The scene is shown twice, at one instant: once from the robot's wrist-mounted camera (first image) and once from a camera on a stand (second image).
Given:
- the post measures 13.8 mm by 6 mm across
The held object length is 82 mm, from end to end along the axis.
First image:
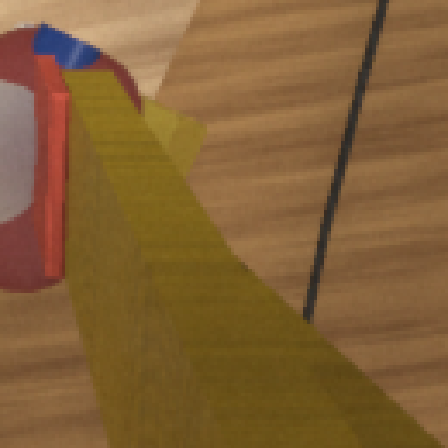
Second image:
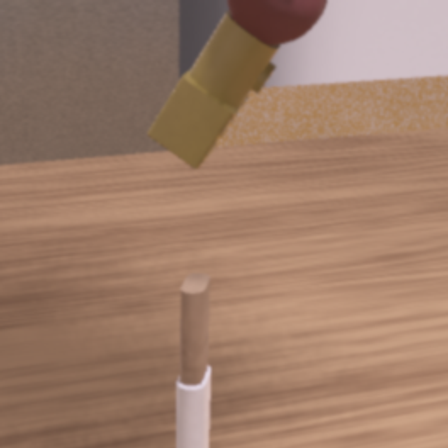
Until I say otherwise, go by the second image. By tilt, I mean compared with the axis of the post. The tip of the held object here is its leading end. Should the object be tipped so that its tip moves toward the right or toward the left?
Its tip should move toward the right.

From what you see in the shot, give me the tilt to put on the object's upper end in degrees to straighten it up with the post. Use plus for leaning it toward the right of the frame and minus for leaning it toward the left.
-31.4°

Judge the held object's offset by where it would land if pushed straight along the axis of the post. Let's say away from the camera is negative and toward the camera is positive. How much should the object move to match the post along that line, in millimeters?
+6.3 mm

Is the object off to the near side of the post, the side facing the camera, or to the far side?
far

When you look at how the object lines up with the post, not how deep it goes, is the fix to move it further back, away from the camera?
No

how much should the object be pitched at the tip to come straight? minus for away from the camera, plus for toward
+6.6°

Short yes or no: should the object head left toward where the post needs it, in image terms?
No
